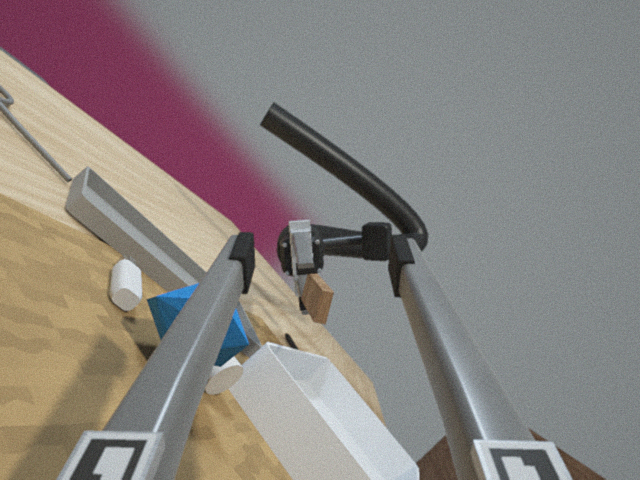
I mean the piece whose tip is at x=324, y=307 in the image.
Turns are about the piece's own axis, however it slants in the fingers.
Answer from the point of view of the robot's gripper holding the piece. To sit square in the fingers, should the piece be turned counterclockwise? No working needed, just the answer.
no

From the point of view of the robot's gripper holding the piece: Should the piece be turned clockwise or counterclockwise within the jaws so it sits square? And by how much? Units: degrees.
clockwise, 19°

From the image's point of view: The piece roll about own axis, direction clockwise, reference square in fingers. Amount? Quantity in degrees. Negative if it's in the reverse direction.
19

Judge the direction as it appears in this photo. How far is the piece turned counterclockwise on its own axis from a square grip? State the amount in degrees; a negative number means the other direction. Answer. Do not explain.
-19
